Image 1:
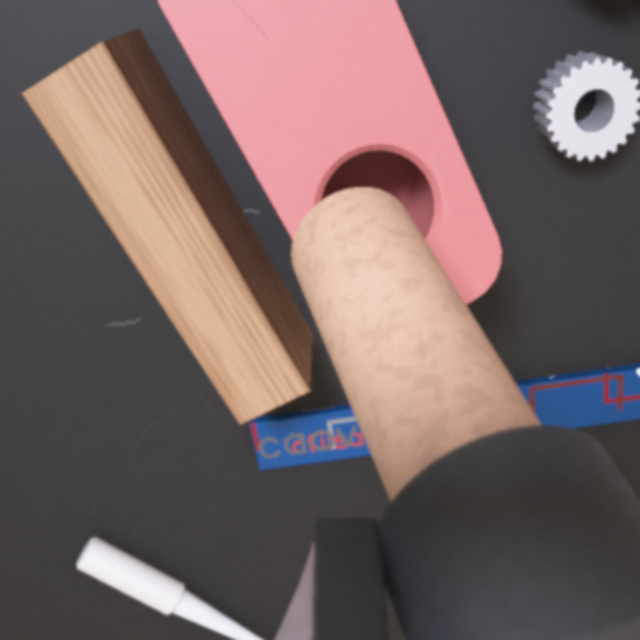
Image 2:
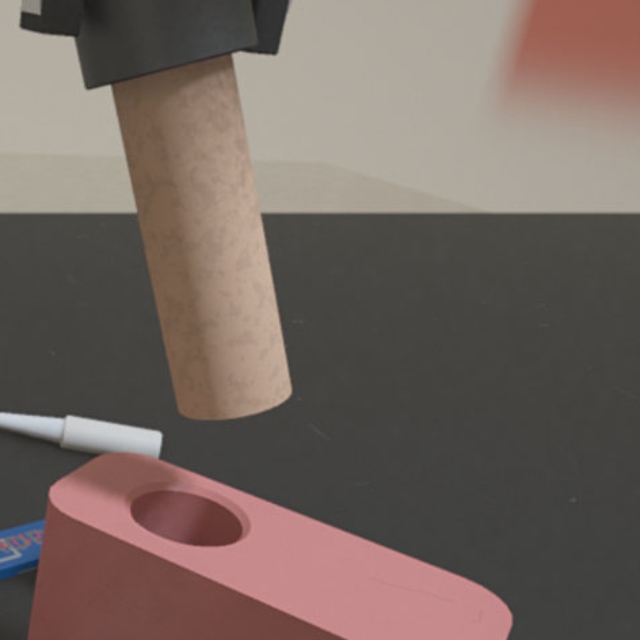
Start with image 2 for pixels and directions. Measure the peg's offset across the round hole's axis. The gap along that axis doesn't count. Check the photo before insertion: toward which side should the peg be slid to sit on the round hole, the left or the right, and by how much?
The left, 5 mm

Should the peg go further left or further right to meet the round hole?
left

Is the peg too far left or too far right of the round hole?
right

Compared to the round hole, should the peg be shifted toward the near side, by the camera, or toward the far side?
Toward the near side, 4 mm.

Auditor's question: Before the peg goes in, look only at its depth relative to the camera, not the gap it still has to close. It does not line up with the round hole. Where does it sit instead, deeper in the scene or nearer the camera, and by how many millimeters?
Deeper in the scene, 4 mm

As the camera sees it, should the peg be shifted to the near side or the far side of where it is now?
the near side

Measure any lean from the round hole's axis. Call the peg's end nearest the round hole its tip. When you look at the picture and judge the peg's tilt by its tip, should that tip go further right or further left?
The tip should go further left.
